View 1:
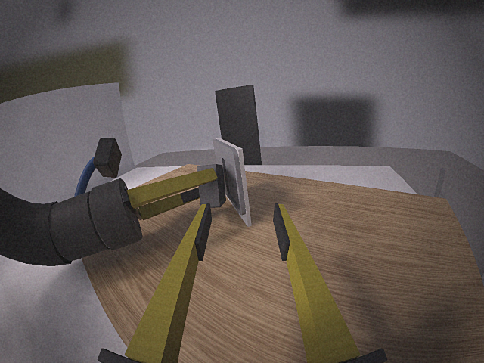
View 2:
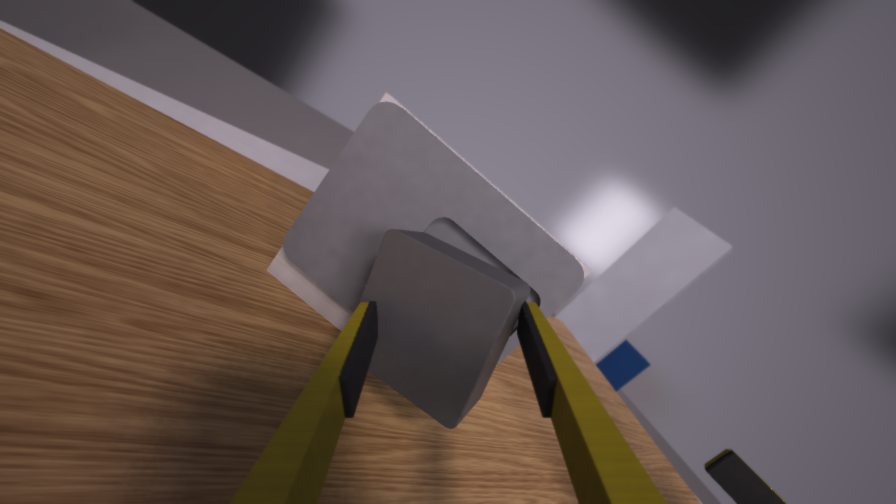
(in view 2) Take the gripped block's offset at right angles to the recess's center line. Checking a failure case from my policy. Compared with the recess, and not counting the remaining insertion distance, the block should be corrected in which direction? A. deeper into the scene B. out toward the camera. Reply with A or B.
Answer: A

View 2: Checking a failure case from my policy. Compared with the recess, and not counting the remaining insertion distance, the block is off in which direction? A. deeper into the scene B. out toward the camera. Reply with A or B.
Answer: B

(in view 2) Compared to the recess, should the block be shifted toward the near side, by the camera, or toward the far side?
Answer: Toward the far side, 0.9 mm.

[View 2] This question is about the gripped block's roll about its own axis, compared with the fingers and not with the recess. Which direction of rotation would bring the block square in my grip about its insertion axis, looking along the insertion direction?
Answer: Counterclockwise

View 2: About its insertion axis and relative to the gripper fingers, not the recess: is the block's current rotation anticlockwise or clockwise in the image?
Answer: clockwise

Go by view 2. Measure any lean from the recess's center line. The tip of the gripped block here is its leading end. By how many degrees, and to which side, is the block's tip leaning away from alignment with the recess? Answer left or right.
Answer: 20 degrees, right

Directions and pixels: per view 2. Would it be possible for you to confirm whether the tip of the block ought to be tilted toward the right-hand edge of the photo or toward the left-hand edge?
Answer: It ought to be tilted toward the left-hand edge.

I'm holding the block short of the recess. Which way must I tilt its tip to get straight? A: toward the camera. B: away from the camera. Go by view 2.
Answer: A

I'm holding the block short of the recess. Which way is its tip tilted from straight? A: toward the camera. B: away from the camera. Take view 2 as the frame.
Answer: B

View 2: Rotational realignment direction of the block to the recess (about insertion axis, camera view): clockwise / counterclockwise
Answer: clockwise

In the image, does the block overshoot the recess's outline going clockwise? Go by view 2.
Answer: No.

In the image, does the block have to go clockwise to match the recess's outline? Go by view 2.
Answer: Yes.
